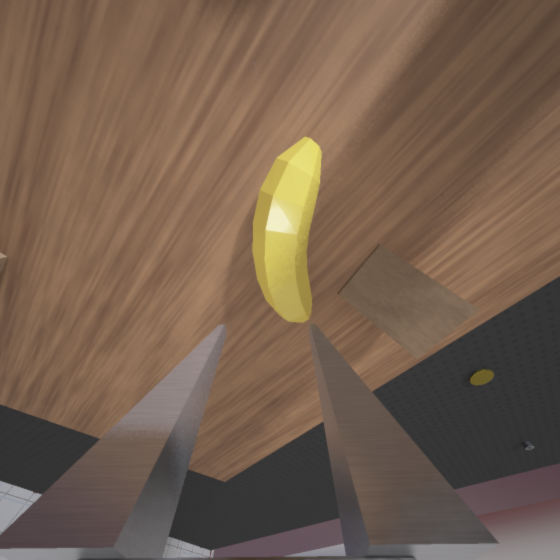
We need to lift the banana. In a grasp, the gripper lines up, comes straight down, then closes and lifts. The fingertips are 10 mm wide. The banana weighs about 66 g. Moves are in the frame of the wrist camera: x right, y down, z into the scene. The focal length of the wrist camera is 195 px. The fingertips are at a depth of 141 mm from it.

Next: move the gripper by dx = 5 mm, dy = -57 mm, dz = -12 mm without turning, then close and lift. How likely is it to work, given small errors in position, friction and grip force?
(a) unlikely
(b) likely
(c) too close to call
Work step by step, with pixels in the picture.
Open fingertips: (228, 247) and (319, 246)
Their height above the table: 9 mm
Way in: clear.
The fingers overlap it by 21 mm from their tips.
Width at the pads: 34 mm
Once gripped, the pads press on it head-on.
Weight: about 66 g
Center of mass: (286, 251), 4 mm horizontally from the middle of where it's gripped
The pads can hold that.
Answer: b

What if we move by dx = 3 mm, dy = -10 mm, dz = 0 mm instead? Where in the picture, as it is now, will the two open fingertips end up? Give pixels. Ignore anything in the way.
(230, 314) and (313, 313)

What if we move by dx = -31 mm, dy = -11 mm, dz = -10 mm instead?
(174, 315) and (264, 314)

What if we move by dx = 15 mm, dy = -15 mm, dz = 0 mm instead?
(245, 308) and (329, 307)

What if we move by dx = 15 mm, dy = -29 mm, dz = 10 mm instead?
(248, 288) and (326, 286)
